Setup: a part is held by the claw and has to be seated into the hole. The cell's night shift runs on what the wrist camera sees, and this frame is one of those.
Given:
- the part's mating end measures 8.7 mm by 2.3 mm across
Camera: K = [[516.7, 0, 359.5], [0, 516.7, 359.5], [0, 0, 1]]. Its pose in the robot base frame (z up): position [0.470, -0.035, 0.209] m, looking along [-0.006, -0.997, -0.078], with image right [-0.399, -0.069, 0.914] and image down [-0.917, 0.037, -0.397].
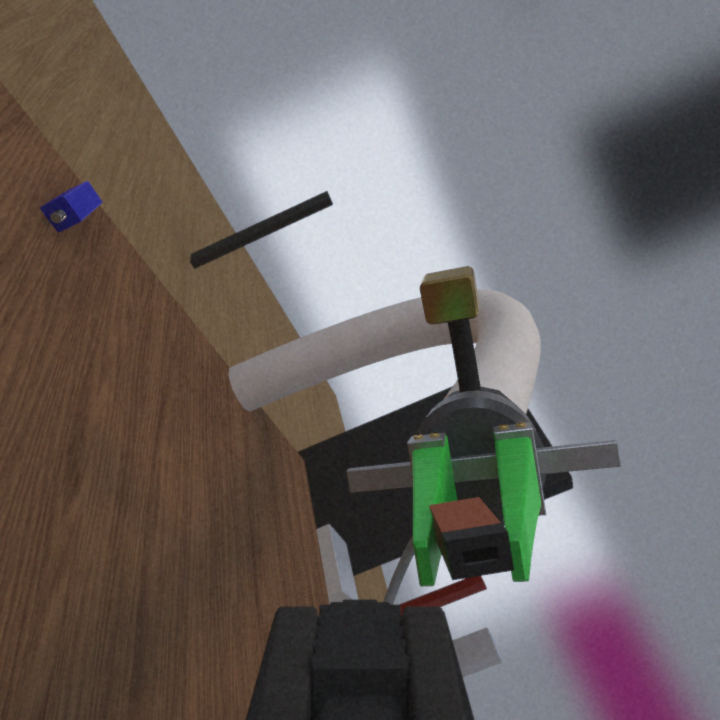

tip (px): [359, 604]
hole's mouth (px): [480, 555]
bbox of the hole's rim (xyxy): [462, 547, 498, 564]
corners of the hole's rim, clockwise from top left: [462, 552], [496, 547], [498, 558], [463, 564]
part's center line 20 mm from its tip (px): [359, 649]
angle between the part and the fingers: 15°
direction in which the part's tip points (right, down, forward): [0.00, -0.01, 1.00]
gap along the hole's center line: 15 mm
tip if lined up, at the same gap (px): [494, 579]
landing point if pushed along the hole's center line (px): [359, 577]

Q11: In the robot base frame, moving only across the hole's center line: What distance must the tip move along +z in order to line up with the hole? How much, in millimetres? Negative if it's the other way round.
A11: +33

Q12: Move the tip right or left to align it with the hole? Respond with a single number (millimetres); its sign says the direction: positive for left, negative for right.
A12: -34

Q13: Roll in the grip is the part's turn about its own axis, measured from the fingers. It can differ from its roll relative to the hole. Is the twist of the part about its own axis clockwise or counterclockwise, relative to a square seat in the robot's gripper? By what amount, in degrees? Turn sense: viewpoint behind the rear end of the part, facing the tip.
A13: 0°

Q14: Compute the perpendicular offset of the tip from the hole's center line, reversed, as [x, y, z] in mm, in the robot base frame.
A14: [-7.7, -2.5, 33.1]

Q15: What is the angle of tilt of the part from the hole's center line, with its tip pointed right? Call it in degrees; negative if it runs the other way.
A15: 0

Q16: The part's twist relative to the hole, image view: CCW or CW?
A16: CW

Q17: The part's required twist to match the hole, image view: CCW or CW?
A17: CCW

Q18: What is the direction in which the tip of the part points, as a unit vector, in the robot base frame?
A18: [0.00, -1.00, -0.08]

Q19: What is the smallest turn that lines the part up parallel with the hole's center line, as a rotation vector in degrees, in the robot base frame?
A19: [0, 0, 0]
